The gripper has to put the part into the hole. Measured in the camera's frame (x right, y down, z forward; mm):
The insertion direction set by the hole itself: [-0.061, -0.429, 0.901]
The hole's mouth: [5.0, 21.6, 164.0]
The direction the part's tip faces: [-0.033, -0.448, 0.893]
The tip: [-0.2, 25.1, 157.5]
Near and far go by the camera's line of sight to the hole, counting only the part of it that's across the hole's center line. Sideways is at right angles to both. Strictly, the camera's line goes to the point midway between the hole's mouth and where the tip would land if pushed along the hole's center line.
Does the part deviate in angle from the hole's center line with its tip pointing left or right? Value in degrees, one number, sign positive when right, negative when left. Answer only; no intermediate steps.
1.8
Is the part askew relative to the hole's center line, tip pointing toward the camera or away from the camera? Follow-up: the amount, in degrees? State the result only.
toward, 1.0°
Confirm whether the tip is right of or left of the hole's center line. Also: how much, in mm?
left, 6 mm
